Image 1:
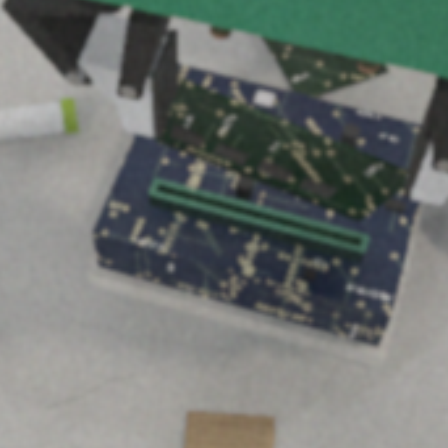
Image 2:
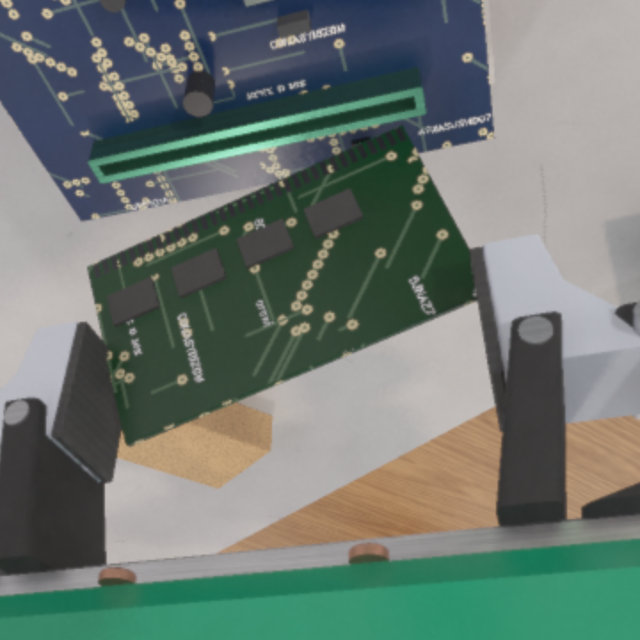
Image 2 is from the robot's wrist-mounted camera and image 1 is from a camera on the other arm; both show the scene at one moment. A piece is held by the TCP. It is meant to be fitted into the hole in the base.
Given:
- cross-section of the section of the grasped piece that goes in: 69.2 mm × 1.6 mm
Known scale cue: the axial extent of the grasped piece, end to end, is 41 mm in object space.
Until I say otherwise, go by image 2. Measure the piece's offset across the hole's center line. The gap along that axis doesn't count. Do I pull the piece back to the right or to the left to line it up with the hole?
right

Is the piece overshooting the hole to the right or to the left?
left

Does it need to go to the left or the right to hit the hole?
right

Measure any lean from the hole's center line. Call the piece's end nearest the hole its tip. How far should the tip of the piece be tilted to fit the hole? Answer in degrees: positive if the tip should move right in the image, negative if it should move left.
+19°

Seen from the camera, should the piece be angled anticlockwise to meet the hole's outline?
No

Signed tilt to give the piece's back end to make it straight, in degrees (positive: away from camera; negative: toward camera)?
-4°

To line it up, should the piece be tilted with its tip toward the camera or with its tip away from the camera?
Tilt it 4° with its tip away from the camera.

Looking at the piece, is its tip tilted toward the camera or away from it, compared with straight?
toward
